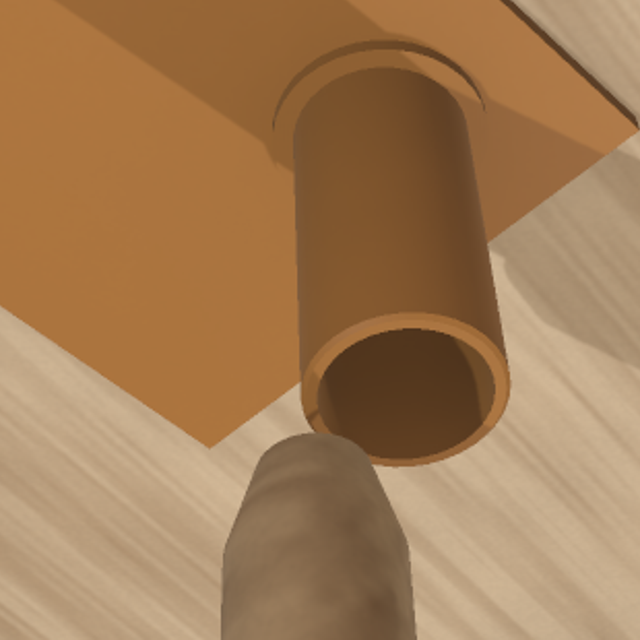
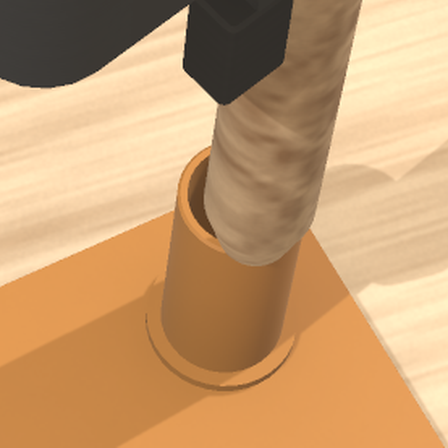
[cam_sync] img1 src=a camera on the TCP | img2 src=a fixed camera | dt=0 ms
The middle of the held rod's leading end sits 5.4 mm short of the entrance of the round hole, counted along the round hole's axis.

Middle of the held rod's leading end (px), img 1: x=314, y=475
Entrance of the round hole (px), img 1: x=406, y=395
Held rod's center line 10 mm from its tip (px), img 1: x=316, y=576
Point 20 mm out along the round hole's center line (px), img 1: x=426, y=595
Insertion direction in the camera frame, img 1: [-0.07, -0.54, 0.84]
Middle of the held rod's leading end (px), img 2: x=254, y=232
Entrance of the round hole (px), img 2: x=243, y=195
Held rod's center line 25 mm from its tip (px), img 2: x=272, y=136
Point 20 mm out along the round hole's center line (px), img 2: x=256, y=118
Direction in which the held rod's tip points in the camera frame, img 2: [0.00, 0.57, 0.82]
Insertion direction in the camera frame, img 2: [-0.01, 0.58, 0.82]
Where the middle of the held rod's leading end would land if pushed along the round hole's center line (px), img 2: x=250, y=252
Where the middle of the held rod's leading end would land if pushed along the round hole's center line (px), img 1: x=312, y=425

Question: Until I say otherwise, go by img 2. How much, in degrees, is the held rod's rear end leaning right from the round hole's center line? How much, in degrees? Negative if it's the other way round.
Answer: -0.1

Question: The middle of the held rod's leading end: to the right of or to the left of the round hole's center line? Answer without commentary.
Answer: Right

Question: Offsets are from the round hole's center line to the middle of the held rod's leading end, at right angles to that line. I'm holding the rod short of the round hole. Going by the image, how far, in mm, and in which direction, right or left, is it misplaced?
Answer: 2.2 mm, right

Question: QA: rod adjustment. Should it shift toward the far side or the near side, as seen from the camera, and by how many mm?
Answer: Far side, 7.8 mm

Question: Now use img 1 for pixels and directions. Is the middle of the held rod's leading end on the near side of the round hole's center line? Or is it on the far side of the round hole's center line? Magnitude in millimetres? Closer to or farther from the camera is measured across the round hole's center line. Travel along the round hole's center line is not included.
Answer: Far side, 2.5 mm

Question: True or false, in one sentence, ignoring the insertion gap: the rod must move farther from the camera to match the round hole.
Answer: False, it must not move farther from the camera.
